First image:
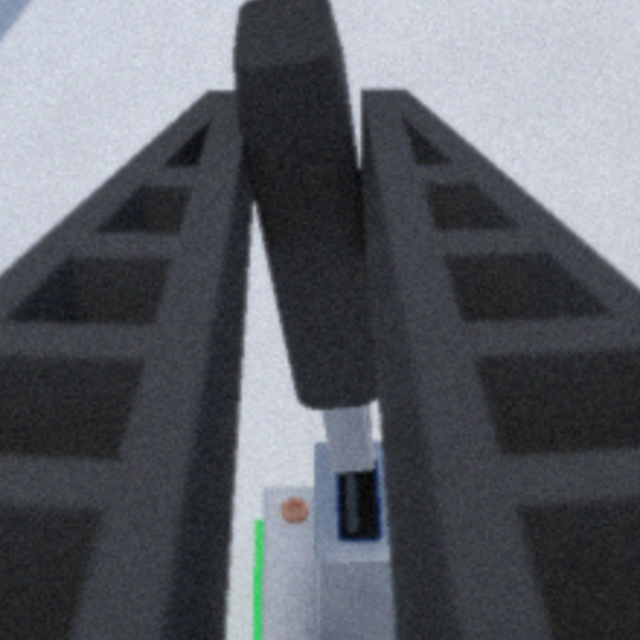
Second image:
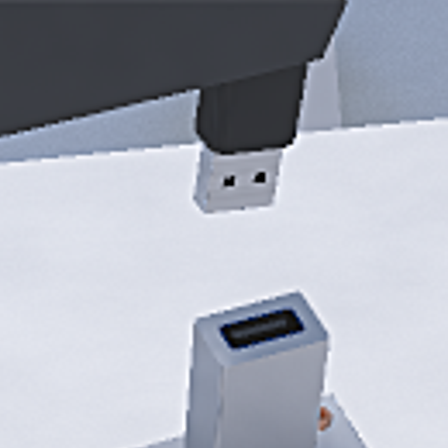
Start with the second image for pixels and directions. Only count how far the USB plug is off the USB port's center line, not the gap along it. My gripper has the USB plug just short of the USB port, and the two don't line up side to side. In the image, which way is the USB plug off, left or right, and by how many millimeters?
Left, 6.5 mm
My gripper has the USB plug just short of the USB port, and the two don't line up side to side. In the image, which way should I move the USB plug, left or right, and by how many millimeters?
Right, 6.5 mm
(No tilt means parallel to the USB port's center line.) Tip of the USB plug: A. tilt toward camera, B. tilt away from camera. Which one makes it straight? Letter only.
B
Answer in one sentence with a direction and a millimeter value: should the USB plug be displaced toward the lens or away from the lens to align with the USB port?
It should be displaced 1.5 mm away from the lens.
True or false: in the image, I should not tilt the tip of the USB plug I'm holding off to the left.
True
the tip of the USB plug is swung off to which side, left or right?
left
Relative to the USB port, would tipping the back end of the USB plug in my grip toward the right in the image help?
No
